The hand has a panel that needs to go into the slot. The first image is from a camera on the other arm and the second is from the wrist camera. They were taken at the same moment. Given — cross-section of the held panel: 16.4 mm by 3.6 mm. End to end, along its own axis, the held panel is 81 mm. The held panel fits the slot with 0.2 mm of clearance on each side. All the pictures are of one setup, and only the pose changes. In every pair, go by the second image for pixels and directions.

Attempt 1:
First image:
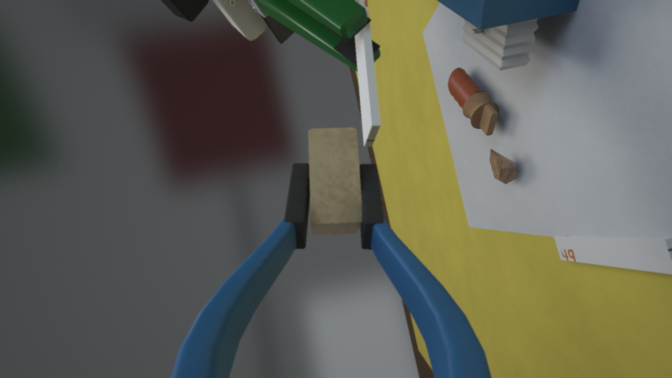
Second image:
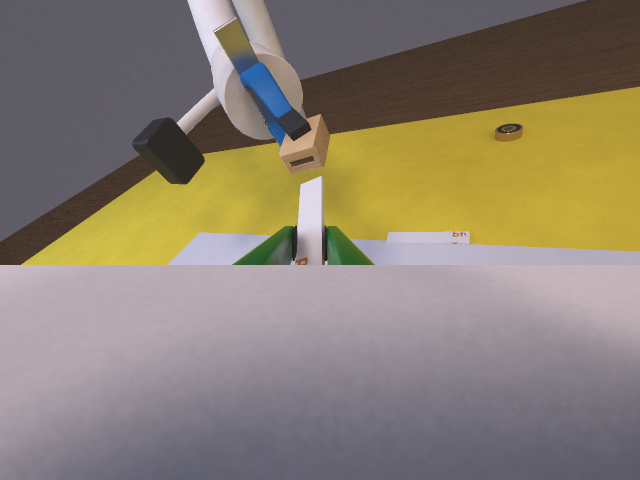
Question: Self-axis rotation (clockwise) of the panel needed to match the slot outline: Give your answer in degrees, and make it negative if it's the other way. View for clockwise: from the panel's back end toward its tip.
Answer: +4.6

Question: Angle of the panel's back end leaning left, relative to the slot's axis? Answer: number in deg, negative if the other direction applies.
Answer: -6.6

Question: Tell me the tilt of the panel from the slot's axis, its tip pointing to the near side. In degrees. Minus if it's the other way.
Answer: -3.9

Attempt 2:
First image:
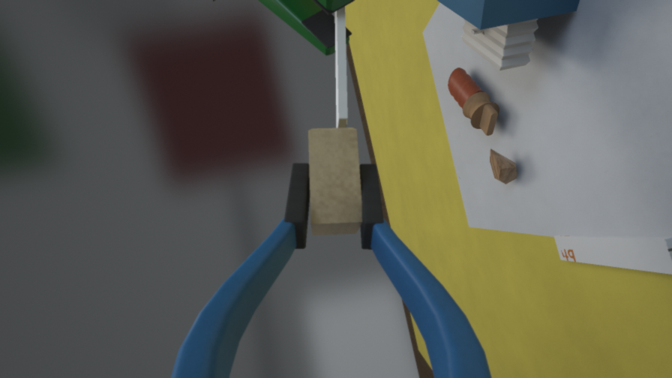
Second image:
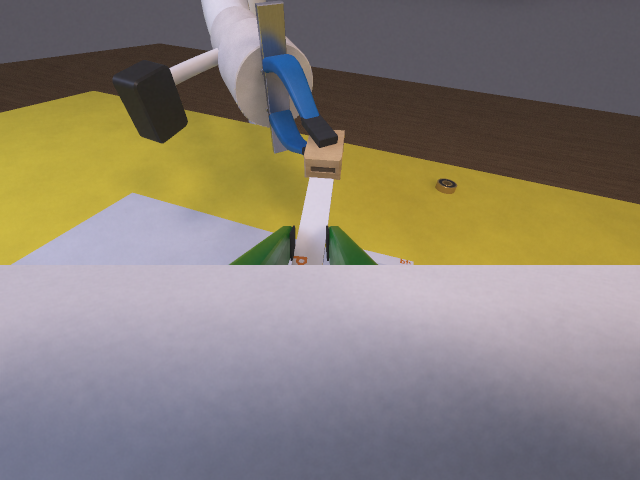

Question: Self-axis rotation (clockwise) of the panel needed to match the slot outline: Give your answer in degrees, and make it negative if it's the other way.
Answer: 0.0

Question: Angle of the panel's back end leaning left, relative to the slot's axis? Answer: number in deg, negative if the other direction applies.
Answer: -0.3

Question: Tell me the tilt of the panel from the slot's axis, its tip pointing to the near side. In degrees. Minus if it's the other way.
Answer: +2.1

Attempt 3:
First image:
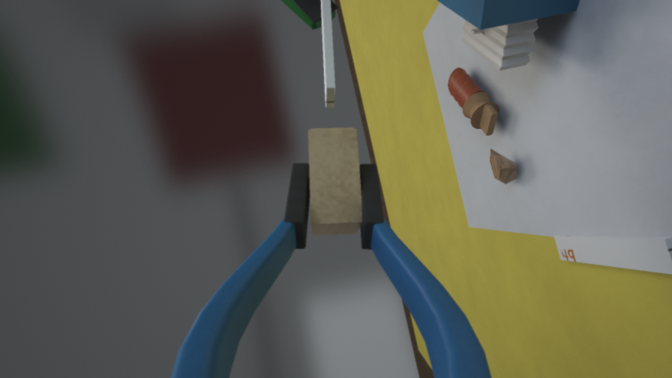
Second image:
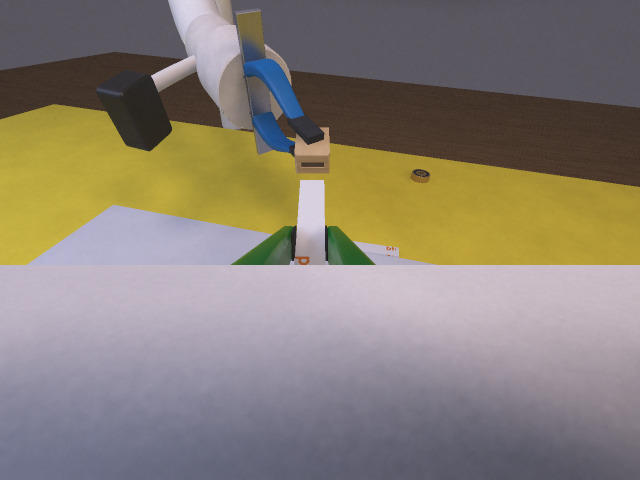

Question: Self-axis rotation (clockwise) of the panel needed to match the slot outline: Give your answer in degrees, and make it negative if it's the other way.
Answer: 0.0

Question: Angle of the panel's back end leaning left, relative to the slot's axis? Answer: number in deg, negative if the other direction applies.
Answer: 0.0

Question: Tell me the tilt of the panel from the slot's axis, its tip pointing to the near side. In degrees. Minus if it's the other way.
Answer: 0.0

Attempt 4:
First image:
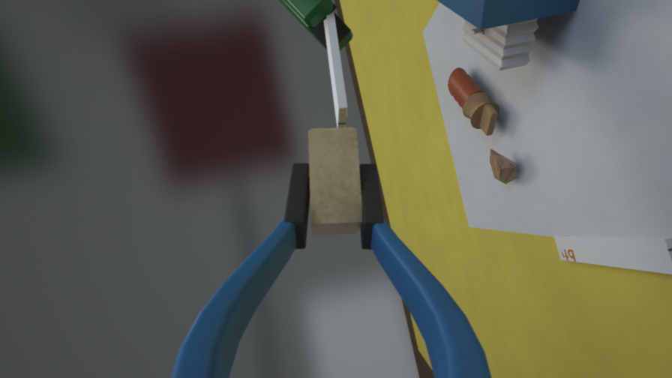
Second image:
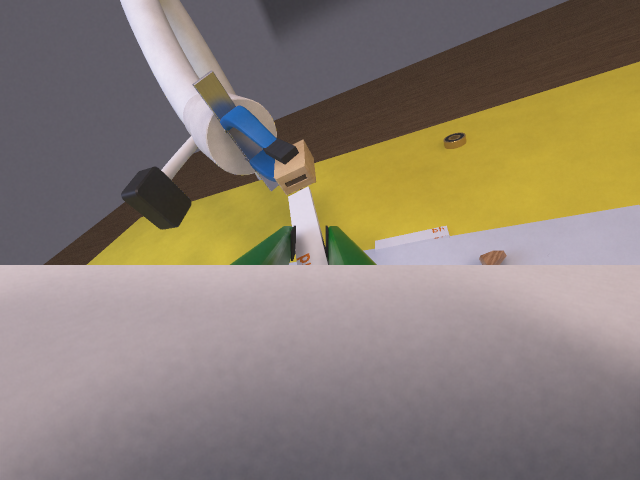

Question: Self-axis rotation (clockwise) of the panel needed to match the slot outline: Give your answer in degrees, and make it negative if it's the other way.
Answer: -0.8

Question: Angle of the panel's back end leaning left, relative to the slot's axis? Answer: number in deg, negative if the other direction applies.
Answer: -4.5

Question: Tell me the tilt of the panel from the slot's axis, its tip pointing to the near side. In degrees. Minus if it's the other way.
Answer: -5.8

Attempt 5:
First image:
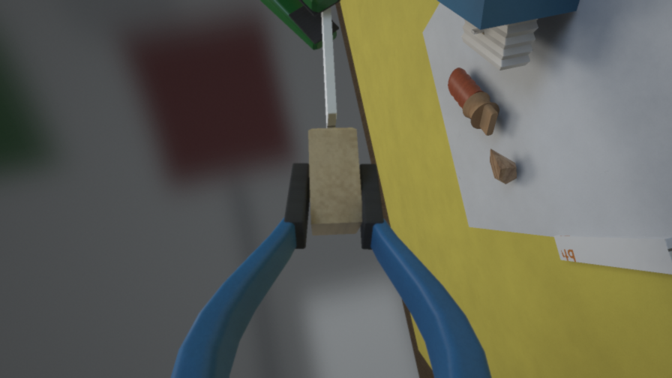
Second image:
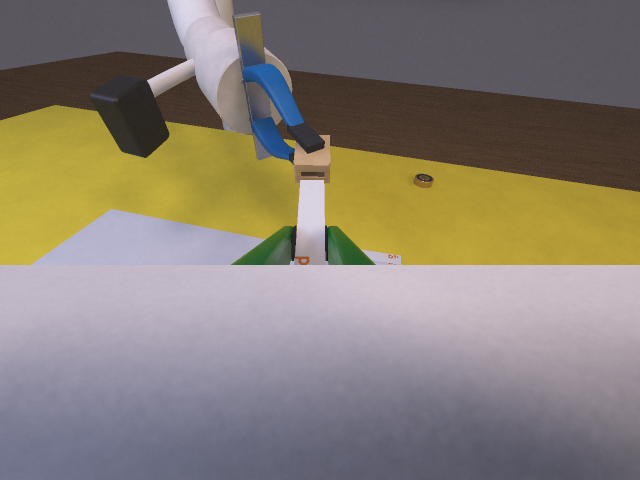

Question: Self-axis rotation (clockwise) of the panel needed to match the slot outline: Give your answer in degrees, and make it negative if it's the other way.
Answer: 0.0

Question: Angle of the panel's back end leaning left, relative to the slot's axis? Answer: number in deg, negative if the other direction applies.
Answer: -0.6

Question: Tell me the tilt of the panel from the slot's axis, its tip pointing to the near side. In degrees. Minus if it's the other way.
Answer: 0.0
